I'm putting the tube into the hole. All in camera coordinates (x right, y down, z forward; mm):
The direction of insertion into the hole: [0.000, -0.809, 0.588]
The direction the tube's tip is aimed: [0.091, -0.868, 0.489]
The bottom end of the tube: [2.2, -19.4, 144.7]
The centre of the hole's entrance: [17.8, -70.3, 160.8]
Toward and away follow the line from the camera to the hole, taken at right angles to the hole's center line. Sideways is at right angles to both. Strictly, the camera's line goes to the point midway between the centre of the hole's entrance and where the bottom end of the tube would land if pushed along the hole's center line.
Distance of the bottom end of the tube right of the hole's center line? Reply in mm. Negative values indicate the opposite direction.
-17.3

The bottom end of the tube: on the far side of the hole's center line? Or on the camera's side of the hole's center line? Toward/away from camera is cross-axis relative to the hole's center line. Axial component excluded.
Far side

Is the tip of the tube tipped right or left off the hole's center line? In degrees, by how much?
6° right

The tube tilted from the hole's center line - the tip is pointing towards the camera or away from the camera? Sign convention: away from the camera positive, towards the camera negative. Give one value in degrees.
-6
